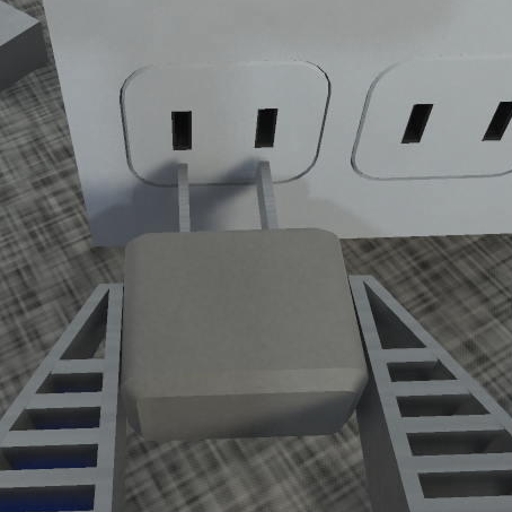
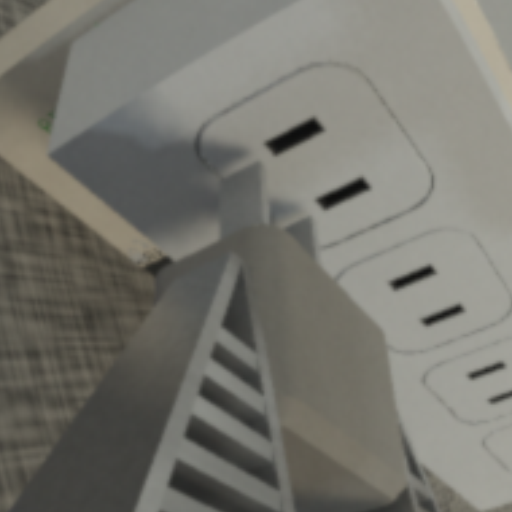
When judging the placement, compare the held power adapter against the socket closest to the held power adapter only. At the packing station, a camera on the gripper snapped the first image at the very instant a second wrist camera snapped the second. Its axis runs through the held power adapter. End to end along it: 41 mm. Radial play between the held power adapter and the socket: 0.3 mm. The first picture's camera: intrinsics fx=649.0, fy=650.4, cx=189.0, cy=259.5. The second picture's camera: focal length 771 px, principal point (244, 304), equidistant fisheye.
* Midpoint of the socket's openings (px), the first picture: (223, 130)
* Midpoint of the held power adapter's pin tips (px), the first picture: (222, 174)
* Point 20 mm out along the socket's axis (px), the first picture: (233, 233)
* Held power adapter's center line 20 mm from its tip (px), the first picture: (231, 277)
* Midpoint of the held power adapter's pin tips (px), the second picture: (269, 199)
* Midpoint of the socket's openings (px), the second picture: (319, 166)
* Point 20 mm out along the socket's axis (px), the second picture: (336, 285)
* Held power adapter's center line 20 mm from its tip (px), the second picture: (277, 320)
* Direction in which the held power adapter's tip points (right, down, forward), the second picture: [-0.03, -0.80, 0.60]
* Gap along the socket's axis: 1 mm
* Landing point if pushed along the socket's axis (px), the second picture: (268, 191)
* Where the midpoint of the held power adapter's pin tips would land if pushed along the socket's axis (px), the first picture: (222, 168)
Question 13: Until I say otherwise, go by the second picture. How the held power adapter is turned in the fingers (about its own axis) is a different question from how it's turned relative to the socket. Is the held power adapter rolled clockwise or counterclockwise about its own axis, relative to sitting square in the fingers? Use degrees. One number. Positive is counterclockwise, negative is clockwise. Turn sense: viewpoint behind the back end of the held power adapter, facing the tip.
0.0
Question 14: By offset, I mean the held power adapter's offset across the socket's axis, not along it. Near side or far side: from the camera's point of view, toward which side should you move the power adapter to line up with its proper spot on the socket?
Near side
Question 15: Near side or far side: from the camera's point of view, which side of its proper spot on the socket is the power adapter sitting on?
Far side
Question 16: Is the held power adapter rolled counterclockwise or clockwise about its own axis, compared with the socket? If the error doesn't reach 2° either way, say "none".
none
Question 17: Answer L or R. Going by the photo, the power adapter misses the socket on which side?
L
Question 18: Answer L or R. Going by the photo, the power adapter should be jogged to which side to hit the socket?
R
